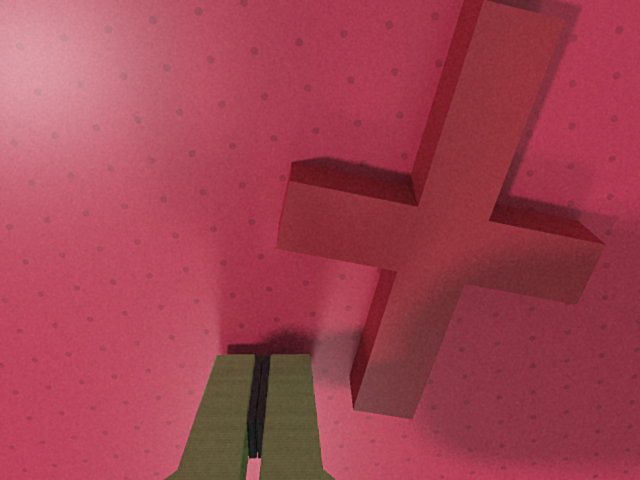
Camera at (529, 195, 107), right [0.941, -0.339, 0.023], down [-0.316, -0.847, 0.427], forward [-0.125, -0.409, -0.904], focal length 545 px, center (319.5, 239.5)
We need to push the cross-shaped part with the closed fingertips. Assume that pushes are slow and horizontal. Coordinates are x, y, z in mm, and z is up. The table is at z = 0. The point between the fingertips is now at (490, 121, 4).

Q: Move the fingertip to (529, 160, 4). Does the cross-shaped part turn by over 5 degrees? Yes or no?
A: Yes

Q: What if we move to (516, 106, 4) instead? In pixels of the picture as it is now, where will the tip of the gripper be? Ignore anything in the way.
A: (384, 386)
